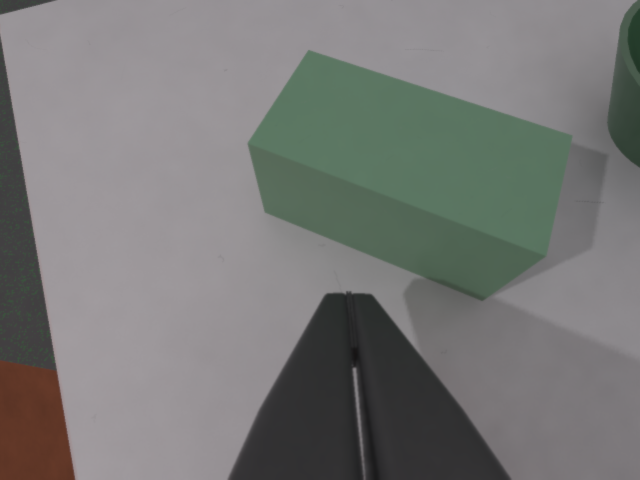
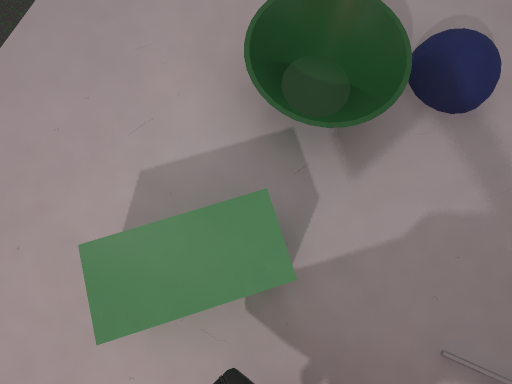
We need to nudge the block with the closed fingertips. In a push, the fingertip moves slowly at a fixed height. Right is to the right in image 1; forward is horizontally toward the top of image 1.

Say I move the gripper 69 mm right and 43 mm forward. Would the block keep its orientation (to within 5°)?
No.
